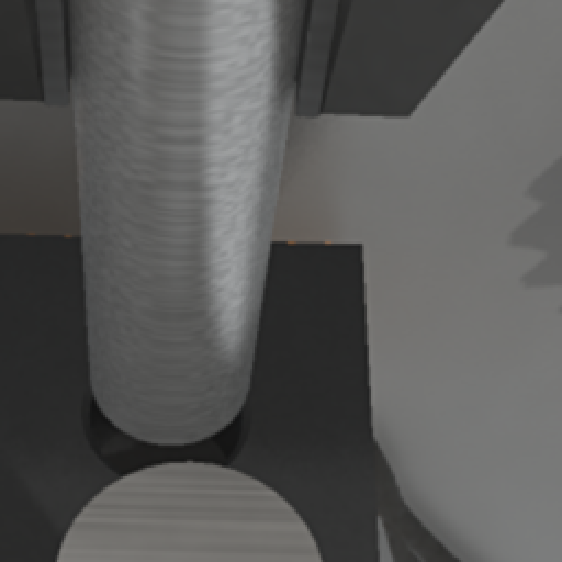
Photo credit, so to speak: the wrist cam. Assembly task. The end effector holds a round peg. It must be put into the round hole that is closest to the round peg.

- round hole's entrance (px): (166, 412)
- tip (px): (170, 373)
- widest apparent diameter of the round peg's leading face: 159 px
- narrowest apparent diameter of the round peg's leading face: 138 px
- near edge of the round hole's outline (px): (161, 481)
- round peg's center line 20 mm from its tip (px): (177, 205)
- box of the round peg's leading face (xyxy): [90, 305, 249, 444]
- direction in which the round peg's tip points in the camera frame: [-0.02, 0.39, 0.92]
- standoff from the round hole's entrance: 9 mm
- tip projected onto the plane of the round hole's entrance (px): (166, 431)
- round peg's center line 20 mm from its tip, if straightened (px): (182, 202)
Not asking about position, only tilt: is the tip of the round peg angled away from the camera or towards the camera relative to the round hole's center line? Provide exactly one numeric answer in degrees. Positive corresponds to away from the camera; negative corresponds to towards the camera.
1
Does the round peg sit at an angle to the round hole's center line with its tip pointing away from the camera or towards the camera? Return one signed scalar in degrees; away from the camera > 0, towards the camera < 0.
1
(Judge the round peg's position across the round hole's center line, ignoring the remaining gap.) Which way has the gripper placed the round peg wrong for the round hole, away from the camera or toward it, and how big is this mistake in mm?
Toward the camera, 2 mm.
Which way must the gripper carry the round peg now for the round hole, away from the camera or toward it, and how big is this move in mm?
Away from the camera, 2 mm.
